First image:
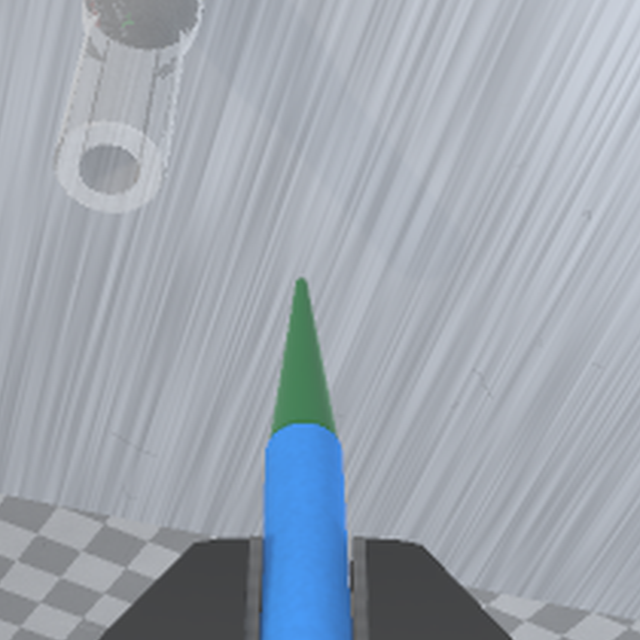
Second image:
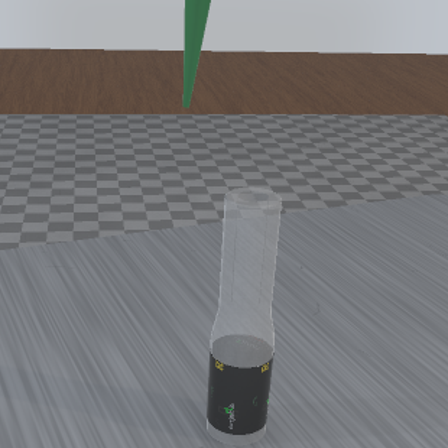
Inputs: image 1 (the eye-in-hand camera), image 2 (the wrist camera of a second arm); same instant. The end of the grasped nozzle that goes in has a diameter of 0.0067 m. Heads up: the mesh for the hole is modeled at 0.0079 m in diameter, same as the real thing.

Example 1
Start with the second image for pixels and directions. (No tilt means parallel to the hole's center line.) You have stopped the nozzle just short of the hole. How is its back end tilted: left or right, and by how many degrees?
Right, 5°
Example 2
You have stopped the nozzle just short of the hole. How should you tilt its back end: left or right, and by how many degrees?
Left, 5°
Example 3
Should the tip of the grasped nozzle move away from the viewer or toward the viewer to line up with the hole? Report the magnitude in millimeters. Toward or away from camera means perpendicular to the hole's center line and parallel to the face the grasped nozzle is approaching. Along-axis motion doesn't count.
away, 18.8 mm
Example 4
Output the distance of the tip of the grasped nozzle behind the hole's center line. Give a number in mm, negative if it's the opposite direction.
-18.8
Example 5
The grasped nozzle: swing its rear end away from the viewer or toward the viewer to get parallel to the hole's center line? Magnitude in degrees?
away, 7°
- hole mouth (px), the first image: (109, 169)
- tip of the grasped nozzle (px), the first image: (301, 282)
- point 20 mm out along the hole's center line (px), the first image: (89, 268)
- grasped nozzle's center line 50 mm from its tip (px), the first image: (305, 600)
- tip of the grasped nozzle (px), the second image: (186, 106)
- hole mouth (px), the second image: (253, 196)
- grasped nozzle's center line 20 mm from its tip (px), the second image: (197, 6)
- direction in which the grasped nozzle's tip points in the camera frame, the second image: [-0.12, 0.77, 0.62]
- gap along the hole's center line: 25.8 mm
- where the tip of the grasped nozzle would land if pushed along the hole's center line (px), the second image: (183, 221)
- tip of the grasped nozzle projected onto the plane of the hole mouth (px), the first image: (303, 152)
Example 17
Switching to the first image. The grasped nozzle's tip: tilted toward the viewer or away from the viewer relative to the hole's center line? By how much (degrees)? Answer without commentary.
away, 9°
